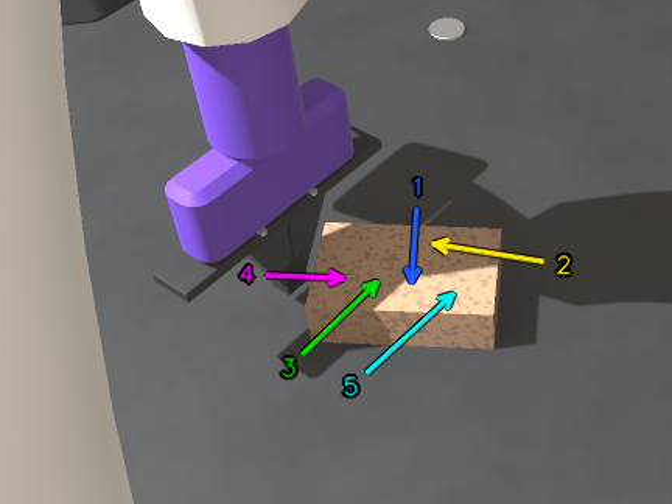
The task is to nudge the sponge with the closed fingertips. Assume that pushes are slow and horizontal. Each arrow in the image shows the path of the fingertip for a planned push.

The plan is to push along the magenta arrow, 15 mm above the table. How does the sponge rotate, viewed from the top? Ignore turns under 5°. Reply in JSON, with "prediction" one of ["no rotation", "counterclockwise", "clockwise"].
{"prediction": "no rotation"}
